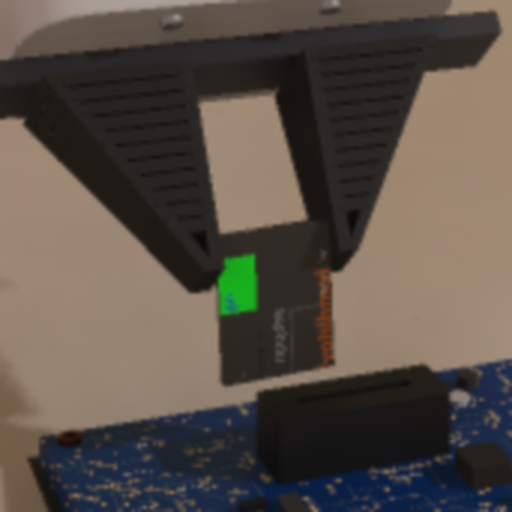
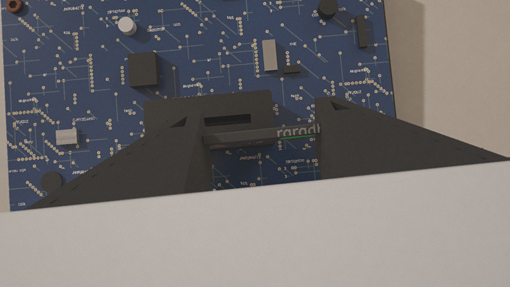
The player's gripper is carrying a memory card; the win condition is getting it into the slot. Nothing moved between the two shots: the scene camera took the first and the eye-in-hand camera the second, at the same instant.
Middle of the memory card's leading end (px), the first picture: [278, 375]
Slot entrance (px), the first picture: [354, 391]
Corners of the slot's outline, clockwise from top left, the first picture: [295, 398], [407, 380], [412, 385], [299, 403]
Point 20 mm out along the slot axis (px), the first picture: [354, 300]
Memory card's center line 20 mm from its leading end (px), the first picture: [274, 282]
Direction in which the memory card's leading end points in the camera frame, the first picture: [0.02, 0.99, 0.15]
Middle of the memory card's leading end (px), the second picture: [259, 139]
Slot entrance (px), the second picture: [208, 121]
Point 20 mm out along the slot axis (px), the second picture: [197, 112]
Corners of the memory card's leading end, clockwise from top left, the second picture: [216, 139], [301, 131], [302, 138], [217, 147]
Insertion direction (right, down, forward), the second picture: [0.02, 0.07, 1.00]
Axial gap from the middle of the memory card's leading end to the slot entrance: 3.3 mm
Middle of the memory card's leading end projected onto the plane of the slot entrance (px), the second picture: [259, 140]
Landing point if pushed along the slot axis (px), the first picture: [278, 390]
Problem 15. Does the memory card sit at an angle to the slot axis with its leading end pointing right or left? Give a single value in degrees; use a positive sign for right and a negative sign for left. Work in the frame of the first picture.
2
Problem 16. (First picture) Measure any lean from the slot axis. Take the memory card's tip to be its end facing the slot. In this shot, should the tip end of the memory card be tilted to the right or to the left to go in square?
It should be tilted to the left.
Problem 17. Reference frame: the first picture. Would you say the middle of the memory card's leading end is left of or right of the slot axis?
Left
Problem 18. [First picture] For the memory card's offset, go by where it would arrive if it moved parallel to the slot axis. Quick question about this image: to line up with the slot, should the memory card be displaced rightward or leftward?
It should be displaced rightward.
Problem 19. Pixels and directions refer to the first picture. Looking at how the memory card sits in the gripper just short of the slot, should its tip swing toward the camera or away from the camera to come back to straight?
Its tip should swing 2° away from the camera.
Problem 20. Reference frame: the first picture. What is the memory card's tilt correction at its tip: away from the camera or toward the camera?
The tip needs 2° away from the camera.
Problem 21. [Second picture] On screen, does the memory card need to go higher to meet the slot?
Yes
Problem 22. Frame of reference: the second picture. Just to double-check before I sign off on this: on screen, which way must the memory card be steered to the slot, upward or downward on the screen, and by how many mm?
Upward, 5.3 mm
